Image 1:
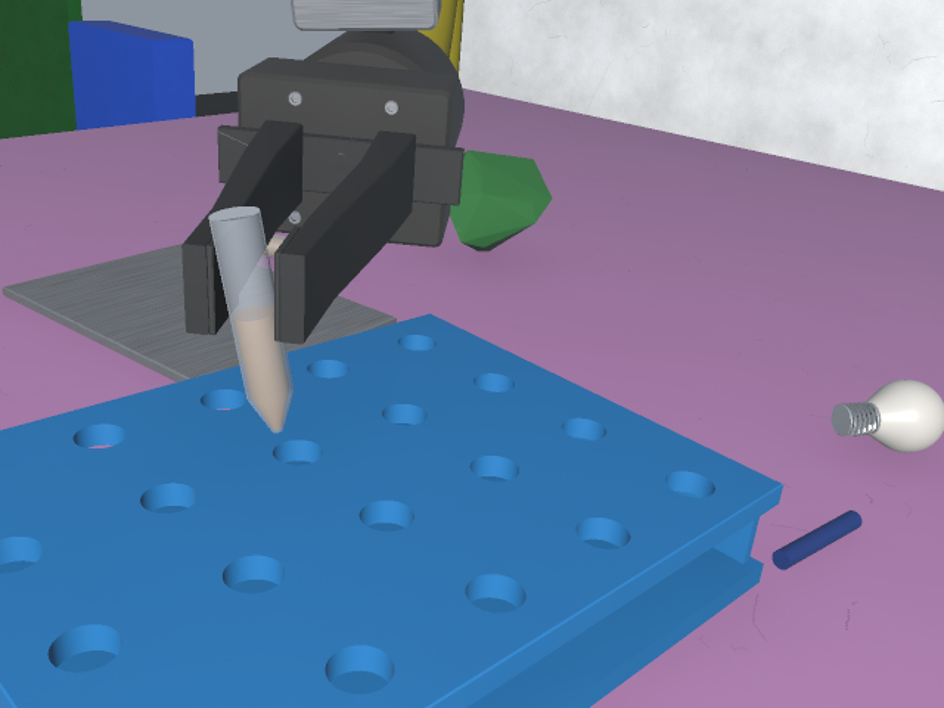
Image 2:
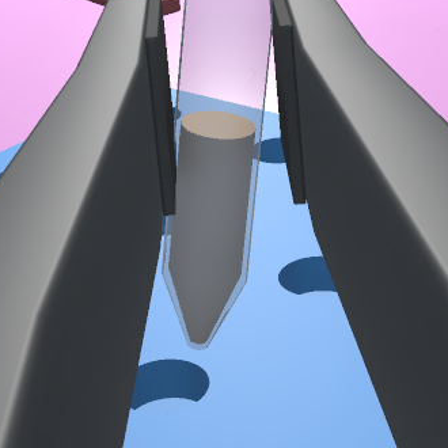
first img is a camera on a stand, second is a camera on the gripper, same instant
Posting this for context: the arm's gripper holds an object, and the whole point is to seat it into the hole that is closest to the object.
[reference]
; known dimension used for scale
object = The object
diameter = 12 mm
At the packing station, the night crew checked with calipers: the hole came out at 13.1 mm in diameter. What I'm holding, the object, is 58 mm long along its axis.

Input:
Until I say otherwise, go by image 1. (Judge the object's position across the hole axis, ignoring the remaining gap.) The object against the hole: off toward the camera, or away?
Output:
away
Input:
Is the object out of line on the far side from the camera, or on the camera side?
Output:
On the far side from the camera, 1.2 mm.
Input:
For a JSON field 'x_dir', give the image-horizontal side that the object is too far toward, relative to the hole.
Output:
left
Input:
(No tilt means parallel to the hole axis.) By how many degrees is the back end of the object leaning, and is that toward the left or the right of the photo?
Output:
10°, toward the left.
